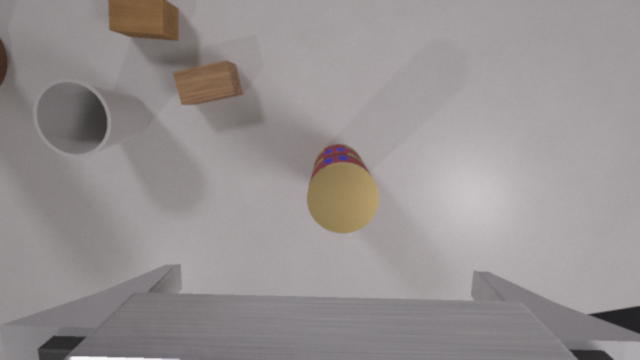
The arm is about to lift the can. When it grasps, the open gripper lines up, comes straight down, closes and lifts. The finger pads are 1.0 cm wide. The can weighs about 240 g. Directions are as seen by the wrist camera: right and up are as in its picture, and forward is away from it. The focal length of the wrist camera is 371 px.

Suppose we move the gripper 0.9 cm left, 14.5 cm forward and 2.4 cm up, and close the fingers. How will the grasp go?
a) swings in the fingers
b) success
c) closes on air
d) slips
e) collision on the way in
b

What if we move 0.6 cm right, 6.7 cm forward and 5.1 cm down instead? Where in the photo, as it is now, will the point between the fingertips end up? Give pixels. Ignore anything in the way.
(335, 339)

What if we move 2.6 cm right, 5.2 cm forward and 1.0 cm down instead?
(374, 271)
